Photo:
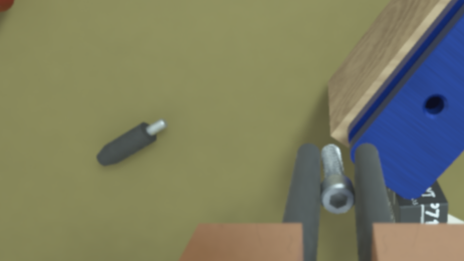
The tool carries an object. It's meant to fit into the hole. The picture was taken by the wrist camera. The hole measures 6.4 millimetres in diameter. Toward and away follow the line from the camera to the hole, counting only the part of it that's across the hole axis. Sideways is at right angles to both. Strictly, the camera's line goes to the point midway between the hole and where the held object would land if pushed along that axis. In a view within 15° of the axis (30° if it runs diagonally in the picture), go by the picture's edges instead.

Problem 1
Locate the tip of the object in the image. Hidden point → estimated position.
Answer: [330, 152]

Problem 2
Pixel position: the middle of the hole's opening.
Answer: [435, 106]

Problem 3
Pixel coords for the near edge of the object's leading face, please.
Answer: [327, 145]

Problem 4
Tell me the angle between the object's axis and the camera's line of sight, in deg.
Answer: 28.0

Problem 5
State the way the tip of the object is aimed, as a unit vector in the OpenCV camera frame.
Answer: [-0.09, -0.46, 0.88]

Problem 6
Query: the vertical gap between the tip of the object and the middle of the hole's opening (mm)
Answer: 8.3

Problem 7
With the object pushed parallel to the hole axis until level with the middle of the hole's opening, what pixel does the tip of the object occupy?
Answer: [330, 142]

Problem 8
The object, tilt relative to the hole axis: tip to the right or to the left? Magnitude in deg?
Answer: 1.9° left

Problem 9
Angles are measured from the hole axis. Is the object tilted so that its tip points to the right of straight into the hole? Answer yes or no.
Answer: no

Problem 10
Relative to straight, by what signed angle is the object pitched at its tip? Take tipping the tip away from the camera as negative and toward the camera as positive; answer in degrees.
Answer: +4.3°

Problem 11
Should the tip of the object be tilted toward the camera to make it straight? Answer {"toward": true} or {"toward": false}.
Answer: {"toward": false}

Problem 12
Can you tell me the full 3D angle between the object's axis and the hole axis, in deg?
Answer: 4.7
